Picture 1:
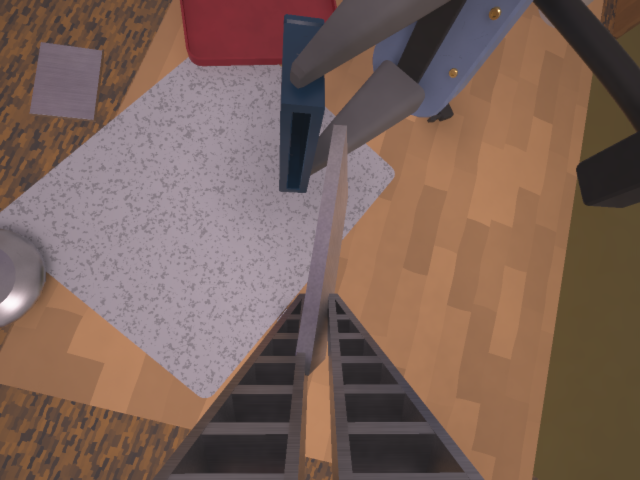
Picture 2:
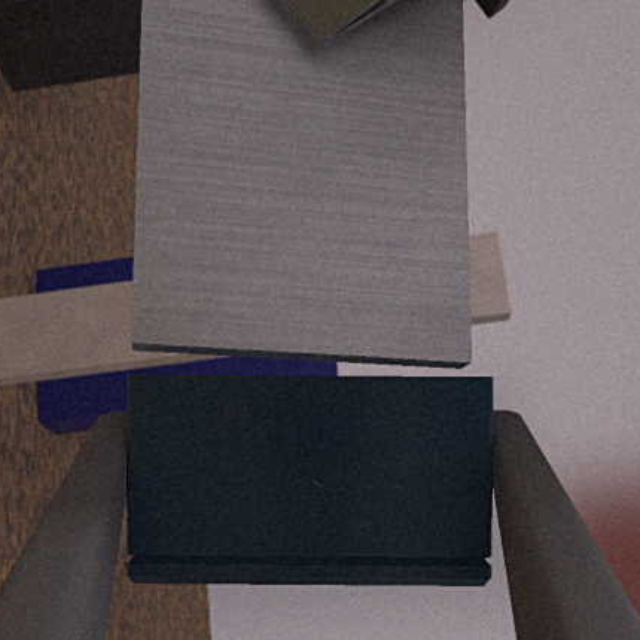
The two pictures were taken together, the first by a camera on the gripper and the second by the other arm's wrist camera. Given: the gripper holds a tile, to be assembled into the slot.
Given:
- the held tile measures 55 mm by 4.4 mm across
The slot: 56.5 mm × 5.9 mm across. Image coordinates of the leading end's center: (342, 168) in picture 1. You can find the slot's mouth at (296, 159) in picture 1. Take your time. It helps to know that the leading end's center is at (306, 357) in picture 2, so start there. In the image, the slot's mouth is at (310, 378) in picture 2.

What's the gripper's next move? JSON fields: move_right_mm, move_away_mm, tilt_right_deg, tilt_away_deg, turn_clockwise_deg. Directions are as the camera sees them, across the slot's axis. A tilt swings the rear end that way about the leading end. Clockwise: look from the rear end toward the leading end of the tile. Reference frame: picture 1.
{"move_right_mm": -18.7, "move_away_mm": -3.0, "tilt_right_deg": 9, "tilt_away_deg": 1, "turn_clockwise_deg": 13}

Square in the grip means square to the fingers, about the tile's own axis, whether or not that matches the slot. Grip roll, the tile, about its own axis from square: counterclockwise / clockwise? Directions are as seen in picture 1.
Counterclockwise
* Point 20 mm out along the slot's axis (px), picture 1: (295, 205)
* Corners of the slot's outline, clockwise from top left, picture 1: (292, 113), (311, 114), (299, 189), (287, 188)
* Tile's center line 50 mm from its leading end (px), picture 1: (324, 287)
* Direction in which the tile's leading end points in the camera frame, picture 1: [0.15, -0.95, 0.28]
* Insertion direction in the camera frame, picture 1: [0.00, -0.96, 0.27]
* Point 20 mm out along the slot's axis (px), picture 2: (311, 268)
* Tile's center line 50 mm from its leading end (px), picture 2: (307, 68)
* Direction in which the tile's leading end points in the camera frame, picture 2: [0.00, 0.99, -0.14]
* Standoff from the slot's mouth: 2.1 mm
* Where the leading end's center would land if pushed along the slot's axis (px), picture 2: (306, 370)
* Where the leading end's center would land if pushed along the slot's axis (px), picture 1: (342, 163)
